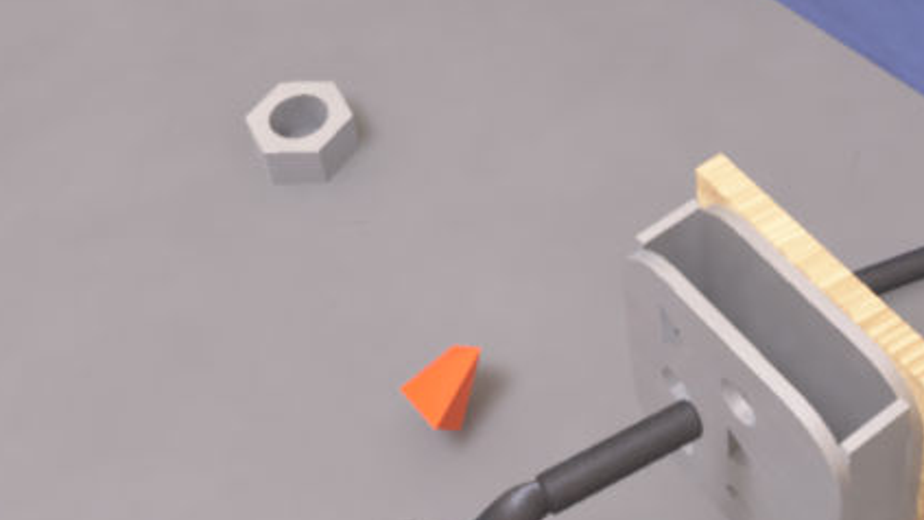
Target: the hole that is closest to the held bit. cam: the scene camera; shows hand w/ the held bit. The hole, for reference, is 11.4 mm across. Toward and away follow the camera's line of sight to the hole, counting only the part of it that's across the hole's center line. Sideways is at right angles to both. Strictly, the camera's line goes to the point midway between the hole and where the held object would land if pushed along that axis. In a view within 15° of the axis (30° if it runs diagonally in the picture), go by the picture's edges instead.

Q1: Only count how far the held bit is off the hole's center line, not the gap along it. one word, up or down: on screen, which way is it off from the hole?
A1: up
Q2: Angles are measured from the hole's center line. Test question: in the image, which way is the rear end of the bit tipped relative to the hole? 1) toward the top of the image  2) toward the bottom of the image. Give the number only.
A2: 1
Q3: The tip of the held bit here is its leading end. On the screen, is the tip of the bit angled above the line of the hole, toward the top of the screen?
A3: No
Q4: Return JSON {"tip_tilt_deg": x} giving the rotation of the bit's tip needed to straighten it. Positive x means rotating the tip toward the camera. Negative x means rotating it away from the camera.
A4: {"tip_tilt_deg": -4}
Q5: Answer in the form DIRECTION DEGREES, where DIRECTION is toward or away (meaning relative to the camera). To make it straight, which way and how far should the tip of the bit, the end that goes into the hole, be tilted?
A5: away 4
